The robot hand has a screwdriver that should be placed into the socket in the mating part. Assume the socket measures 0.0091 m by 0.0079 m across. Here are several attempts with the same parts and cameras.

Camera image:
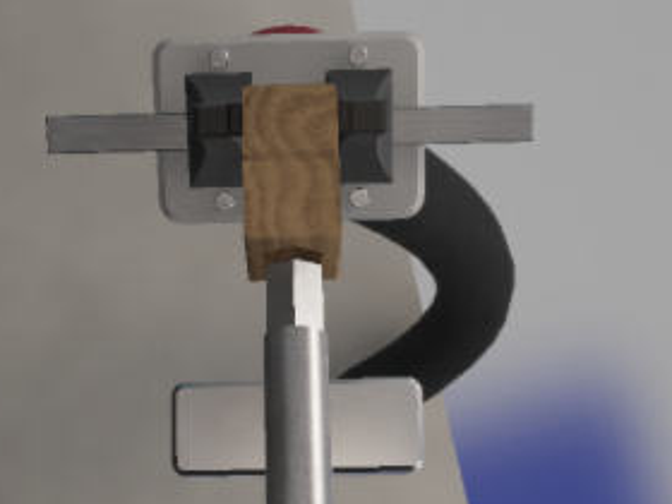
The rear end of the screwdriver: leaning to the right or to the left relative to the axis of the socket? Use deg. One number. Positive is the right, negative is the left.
0

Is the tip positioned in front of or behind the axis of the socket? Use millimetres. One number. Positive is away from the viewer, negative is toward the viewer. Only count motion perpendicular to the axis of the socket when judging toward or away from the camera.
0.0

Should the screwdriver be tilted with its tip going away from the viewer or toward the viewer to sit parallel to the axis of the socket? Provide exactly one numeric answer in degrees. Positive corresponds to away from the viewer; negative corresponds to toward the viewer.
0
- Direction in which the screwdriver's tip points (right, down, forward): [-0.02, -0.96, 0.29]

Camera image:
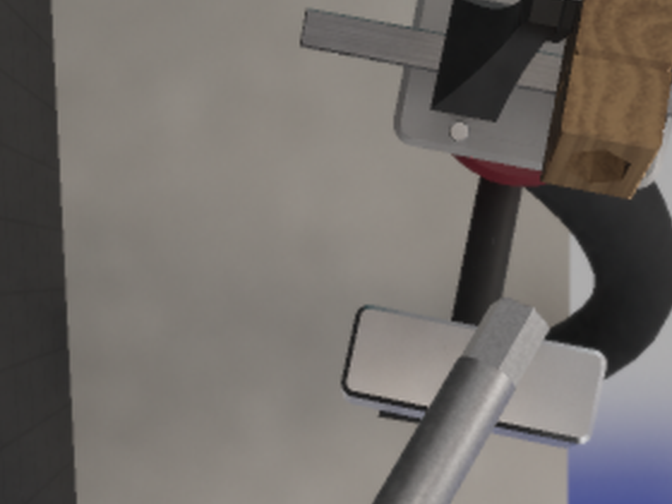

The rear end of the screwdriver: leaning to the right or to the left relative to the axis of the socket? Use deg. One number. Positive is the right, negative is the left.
-18

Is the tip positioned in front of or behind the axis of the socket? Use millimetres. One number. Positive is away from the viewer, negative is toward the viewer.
3.4
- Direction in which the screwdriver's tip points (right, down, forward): [0.51, -0.83, 0.20]

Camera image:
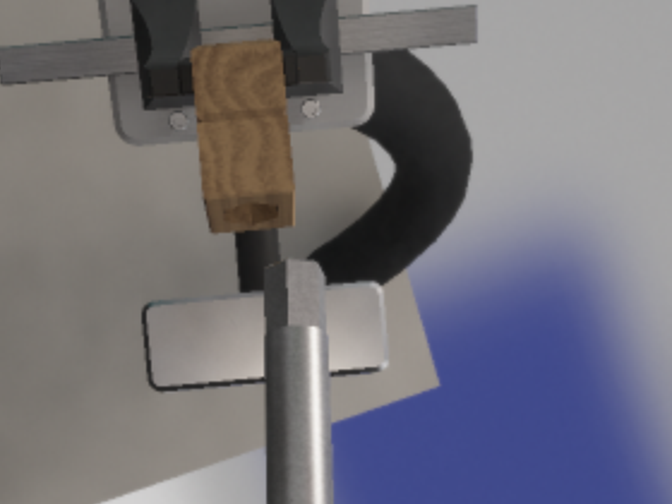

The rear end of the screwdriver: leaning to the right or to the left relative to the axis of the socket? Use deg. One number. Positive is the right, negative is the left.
-4

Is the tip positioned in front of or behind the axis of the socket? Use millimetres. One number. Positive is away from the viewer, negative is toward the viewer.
-7.9

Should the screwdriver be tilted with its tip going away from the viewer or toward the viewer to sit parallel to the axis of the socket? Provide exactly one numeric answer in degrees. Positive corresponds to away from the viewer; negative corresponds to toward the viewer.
-7
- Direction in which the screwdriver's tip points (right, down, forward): [-0.02, -0.96, 0.29]
